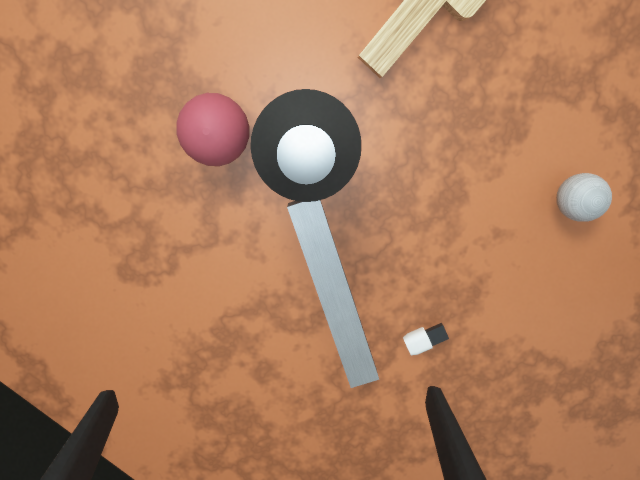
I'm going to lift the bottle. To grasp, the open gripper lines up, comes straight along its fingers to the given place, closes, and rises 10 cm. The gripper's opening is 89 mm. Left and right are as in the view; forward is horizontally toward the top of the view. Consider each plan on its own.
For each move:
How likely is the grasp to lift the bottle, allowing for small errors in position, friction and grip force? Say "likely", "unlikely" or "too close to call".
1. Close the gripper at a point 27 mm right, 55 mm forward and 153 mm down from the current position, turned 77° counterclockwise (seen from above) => unlikely
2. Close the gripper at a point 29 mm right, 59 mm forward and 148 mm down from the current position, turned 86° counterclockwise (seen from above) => unlikely
